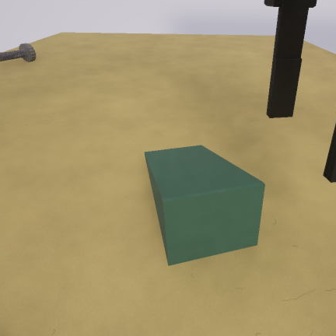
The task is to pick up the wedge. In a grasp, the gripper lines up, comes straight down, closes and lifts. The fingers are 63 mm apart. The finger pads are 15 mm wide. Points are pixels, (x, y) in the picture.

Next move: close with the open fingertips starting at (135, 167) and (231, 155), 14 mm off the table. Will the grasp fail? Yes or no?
No
